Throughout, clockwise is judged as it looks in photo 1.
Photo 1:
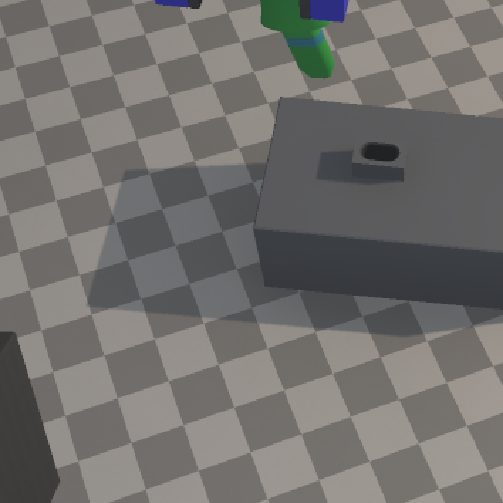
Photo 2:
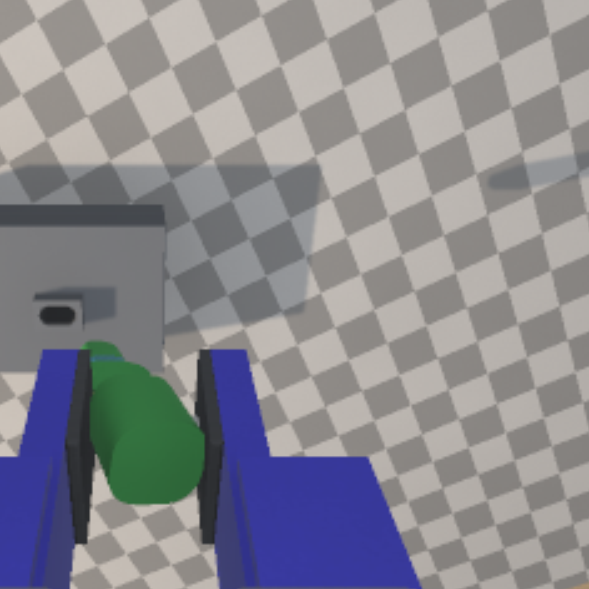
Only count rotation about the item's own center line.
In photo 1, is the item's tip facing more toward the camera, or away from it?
away

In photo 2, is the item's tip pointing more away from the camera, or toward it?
away

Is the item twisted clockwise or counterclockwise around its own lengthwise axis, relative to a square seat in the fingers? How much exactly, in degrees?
clockwise, 10°
